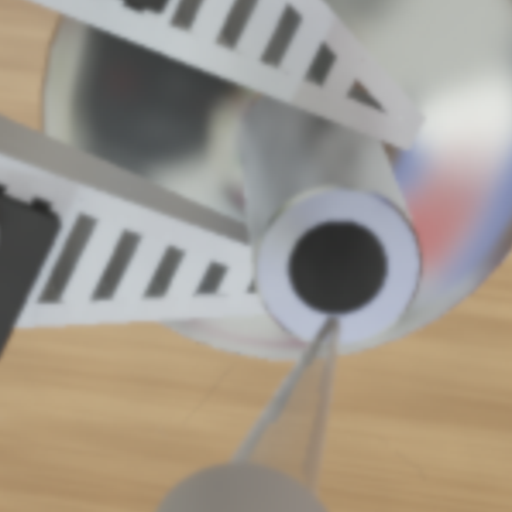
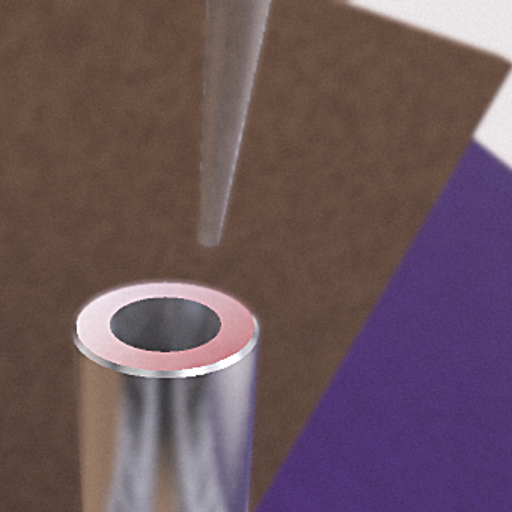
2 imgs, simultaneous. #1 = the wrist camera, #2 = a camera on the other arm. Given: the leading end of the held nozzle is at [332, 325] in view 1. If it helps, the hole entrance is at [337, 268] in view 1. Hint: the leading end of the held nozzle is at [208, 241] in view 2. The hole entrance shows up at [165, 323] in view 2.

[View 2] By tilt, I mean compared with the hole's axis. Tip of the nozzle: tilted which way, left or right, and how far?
4.5° to the left
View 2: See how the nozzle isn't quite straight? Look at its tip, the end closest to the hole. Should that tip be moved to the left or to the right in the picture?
Right
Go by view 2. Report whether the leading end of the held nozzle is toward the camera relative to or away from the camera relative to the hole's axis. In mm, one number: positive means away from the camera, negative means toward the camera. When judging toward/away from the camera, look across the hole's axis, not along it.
0.8
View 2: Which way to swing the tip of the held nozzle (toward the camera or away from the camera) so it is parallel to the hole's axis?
toward
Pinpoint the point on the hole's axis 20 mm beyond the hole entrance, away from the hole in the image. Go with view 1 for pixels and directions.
[353, 331]
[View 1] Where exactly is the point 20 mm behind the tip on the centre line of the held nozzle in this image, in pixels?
[304, 396]
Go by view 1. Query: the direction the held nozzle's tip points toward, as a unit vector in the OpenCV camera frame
[0.25, -0.36, 0.90]
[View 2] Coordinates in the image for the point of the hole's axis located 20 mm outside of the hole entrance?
[165, 83]
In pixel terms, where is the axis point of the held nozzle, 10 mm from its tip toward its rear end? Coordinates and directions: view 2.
[222, 127]
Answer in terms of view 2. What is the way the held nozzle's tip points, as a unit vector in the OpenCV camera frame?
[-0.07, 0.76, 0.65]
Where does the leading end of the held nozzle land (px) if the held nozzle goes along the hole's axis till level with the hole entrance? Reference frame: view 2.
[206, 318]
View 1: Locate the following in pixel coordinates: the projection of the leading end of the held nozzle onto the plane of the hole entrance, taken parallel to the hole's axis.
[327, 303]
